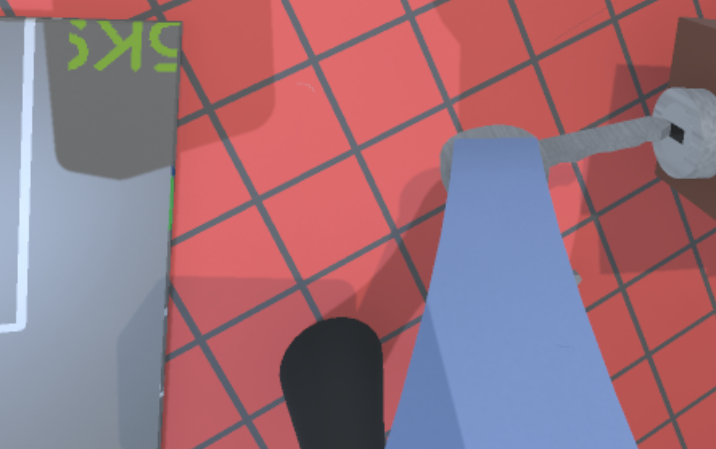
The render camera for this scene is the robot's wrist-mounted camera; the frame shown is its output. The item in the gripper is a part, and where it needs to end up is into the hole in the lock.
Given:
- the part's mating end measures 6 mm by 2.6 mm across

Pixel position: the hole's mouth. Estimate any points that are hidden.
[675, 132]
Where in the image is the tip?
[668, 126]
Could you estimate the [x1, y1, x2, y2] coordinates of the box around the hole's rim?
[665, 120, 685, 145]
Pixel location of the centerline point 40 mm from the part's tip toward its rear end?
[483, 168]
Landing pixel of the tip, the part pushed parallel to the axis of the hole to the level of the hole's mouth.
[679, 126]
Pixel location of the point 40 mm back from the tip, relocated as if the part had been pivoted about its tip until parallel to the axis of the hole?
[485, 123]
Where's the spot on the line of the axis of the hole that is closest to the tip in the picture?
[663, 132]
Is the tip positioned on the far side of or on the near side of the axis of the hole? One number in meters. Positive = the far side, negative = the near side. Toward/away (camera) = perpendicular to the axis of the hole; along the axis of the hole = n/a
-0.0017
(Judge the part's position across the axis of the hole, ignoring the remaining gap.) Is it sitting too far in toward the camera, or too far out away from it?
Too far in toward the camera
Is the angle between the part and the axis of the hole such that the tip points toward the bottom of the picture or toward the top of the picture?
up
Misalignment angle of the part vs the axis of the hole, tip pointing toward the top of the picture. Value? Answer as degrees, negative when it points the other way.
12
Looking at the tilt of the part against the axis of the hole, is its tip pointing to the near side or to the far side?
near side
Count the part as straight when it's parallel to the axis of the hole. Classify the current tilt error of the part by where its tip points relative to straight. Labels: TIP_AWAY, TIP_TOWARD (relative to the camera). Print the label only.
TIP_TOWARD
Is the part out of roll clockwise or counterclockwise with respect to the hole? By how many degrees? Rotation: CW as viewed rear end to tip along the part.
clockwise, 16°
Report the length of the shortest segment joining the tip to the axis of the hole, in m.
0.0020 m
